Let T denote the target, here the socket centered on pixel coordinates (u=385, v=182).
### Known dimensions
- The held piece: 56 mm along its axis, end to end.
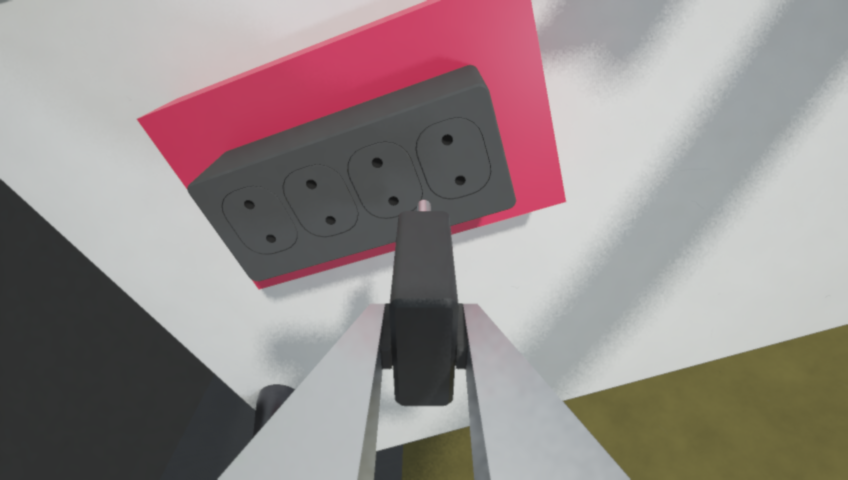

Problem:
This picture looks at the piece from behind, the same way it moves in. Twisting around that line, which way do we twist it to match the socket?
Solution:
Counterclockwise.

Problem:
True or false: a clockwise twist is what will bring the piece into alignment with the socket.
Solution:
False

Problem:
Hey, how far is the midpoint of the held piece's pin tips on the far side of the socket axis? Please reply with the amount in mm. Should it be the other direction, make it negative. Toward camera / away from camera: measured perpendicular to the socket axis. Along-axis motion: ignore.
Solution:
-5.0

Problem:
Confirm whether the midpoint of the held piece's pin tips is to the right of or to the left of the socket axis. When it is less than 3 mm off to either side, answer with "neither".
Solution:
right

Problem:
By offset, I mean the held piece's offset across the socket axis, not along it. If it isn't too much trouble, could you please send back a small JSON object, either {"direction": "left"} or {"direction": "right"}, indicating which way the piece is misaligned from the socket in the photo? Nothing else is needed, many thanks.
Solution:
{"direction": "right"}

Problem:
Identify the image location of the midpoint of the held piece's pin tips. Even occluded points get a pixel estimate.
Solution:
[424, 230]

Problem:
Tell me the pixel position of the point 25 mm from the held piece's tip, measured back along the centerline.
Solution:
[424, 275]

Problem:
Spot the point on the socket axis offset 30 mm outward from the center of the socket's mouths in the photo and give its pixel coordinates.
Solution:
[379, 216]

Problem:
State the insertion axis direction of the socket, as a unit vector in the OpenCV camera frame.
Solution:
[0.00, -0.54, 0.84]

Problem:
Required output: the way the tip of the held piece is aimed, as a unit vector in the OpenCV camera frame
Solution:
[0.00, -0.54, 0.84]

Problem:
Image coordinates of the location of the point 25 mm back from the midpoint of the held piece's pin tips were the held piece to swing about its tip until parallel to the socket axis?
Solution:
[424, 275]

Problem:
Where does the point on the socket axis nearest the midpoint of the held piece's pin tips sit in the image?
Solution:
[375, 238]

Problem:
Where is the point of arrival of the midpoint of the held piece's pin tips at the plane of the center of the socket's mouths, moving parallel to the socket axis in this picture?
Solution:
[424, 175]
